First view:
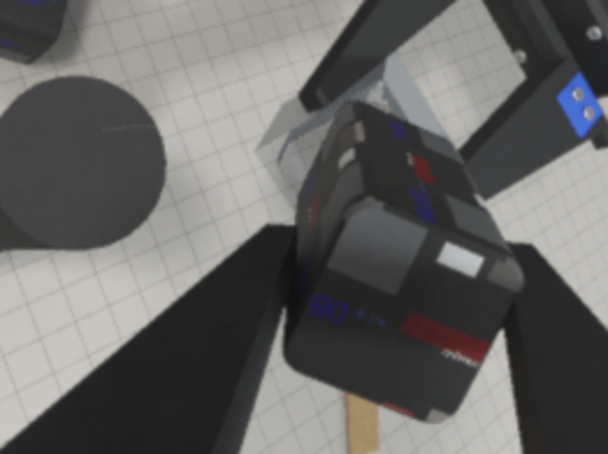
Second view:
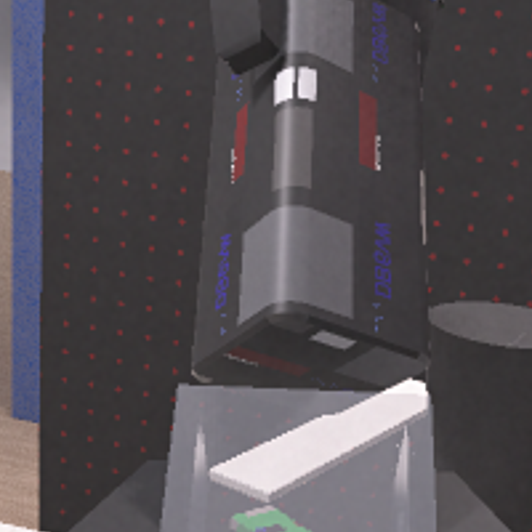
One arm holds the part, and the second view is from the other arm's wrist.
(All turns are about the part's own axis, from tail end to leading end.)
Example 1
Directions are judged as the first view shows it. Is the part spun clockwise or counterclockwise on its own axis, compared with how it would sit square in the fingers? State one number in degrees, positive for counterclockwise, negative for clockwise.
-22
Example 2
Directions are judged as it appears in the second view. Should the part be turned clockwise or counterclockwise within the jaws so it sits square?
Clockwise
